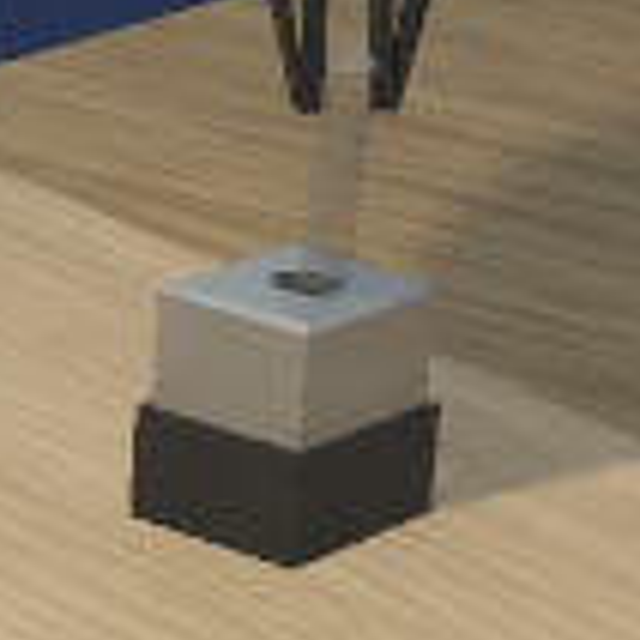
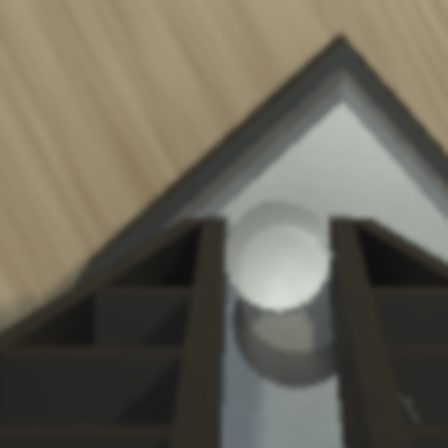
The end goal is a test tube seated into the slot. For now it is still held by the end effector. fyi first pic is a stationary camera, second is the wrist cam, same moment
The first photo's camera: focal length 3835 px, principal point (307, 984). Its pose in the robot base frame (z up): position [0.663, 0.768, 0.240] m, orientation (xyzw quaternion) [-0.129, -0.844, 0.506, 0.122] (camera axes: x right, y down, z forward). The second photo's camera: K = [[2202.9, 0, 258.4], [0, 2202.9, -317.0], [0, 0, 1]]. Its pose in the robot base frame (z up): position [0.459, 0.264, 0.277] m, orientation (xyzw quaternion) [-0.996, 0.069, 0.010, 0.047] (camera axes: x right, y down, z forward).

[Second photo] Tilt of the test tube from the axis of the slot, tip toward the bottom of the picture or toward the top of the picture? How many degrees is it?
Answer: 11.5° down
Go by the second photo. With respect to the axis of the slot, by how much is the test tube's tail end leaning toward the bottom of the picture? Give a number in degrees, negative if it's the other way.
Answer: -11.5
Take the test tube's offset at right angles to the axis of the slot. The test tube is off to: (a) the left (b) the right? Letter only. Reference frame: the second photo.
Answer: a
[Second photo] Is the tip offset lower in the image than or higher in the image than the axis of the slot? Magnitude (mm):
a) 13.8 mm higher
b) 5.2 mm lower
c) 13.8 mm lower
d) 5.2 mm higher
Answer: d
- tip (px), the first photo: (322, 278)
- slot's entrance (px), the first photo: (306, 282)
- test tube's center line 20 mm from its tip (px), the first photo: (337, 161)
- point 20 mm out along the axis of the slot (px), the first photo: (316, 156)
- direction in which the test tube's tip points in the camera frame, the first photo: [-0.11, 0.78, 0.62]
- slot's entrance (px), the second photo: (296, 322)
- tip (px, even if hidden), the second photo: (283, 270)
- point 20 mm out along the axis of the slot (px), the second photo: (294, 367)
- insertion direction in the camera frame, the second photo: [0.03, 0.09, 1.00]
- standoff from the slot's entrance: 2.3 mm
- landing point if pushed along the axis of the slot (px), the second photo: (284, 266)
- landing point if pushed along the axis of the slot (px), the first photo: (320, 292)
